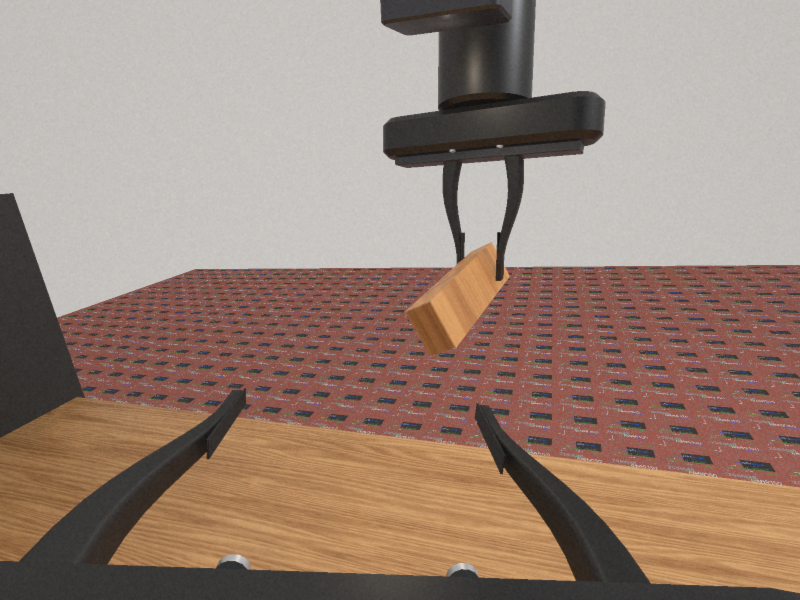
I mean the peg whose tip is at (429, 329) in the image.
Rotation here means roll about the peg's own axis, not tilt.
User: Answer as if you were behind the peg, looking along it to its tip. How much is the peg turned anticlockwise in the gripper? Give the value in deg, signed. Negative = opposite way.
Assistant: -25
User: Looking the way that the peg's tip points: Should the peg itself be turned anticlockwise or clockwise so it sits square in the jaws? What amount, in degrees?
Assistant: 25 degrees anticlockwise
